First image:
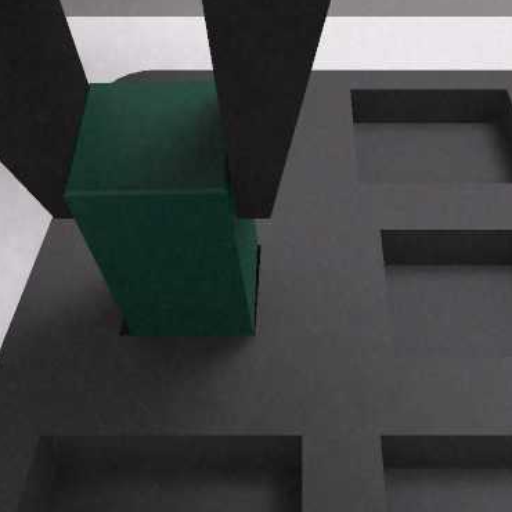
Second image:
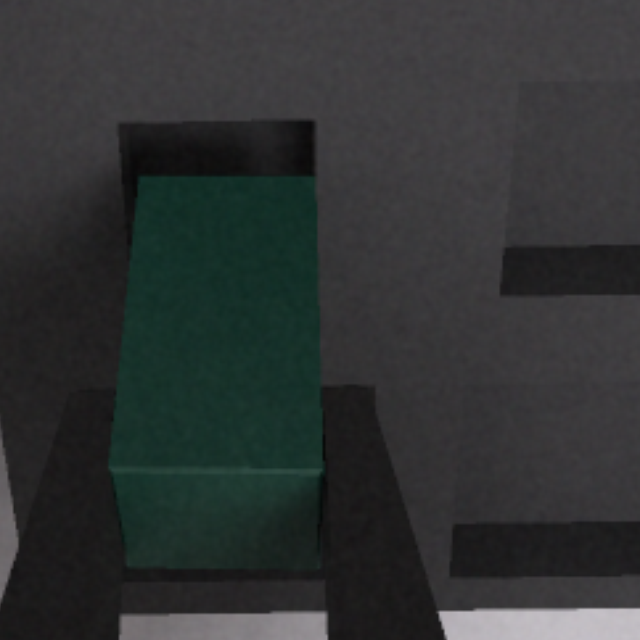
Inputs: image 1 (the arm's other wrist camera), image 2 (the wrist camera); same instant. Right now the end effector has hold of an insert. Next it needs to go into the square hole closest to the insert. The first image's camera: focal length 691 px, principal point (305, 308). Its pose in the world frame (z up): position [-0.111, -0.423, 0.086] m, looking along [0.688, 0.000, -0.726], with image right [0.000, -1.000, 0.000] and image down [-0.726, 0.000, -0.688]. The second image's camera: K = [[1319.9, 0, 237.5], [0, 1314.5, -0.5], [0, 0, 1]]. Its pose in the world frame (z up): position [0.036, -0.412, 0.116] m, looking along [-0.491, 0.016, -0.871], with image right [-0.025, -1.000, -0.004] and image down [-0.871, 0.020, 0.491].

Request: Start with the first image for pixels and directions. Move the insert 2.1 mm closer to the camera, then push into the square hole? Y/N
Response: No. That move goes the wrong way. Swing the insert's tail end 4° right and 12° farther from the camera, pivoting on its tip. Shift the insert 2.1 mm farther from the camera. Then push it straight in.

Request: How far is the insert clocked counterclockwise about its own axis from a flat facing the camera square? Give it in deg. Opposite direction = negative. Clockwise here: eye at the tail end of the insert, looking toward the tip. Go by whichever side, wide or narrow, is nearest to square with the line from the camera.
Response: -18
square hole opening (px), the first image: (194, 287)
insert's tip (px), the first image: (198, 287)
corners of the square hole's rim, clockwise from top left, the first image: (141, 245), (261, 245), (255, 335), (118, 335)
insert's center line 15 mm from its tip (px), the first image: (178, 218)
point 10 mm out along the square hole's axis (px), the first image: (185, 233)
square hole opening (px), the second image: (219, 199)
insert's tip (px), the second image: (230, 228)
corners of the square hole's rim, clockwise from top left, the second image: (117, 123), (315, 119), (315, 271), (130, 274)
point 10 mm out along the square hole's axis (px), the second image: (217, 270)
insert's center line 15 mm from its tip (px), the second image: (225, 368)
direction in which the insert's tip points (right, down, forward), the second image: [0.02, -0.66, 0.75]
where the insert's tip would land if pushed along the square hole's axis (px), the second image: (230, 215)
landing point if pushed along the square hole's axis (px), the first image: (199, 297)

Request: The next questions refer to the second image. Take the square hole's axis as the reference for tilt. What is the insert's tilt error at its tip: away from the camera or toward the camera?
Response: The tip is off by 12° toward the camera.

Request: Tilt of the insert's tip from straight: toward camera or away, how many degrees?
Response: Toward, 12°
